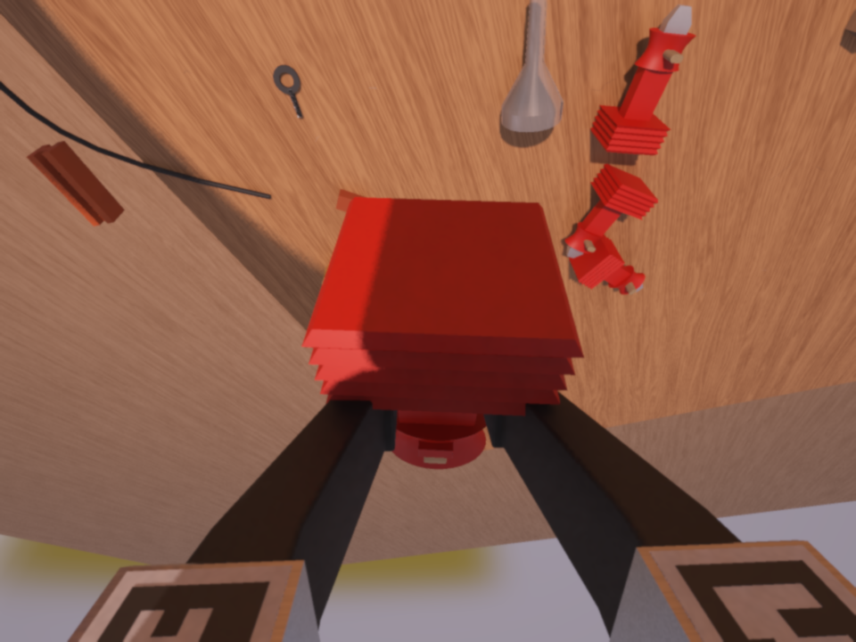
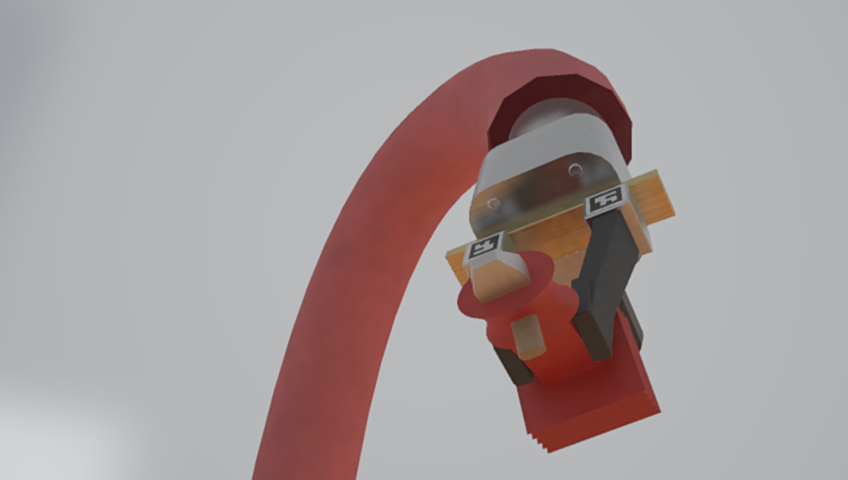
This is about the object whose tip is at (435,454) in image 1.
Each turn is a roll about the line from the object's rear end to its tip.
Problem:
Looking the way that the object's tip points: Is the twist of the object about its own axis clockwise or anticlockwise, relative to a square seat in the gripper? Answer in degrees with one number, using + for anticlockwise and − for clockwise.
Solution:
-4.6
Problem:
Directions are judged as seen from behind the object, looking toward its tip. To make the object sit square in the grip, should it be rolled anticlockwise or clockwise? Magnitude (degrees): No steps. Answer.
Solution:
Anticlockwise, 4.6 degrees
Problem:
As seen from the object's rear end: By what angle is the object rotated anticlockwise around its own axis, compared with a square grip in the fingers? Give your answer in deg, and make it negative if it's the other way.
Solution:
-4.6
